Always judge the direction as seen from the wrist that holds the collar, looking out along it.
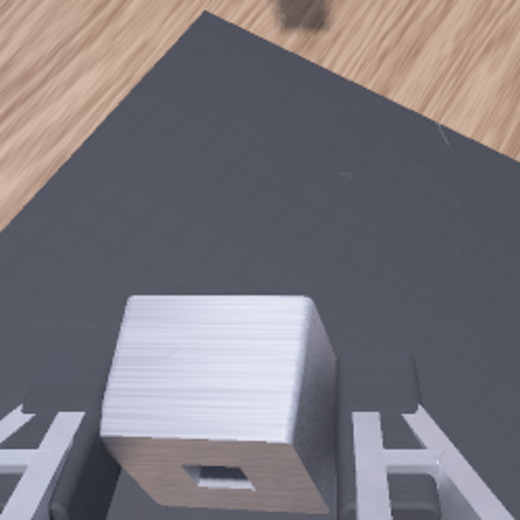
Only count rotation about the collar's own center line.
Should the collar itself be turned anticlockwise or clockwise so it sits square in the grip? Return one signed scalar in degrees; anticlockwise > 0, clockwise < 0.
-11
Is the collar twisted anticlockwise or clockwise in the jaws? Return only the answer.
Anticlockwise
